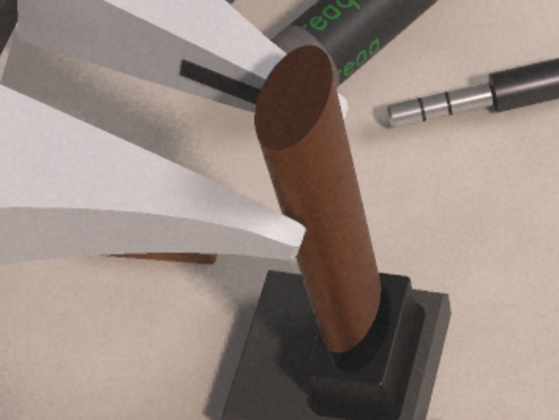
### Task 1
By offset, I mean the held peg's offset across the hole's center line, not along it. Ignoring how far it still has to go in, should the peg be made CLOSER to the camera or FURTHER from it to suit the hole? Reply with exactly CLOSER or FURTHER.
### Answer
FURTHER
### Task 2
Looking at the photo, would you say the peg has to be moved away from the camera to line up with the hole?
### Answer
Yes
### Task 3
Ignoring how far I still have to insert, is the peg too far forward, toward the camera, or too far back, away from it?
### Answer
It's too far forward.
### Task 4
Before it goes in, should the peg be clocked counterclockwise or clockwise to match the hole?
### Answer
counterclockwise
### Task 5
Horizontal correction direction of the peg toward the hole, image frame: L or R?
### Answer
R
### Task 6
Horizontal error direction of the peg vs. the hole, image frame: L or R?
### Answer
L
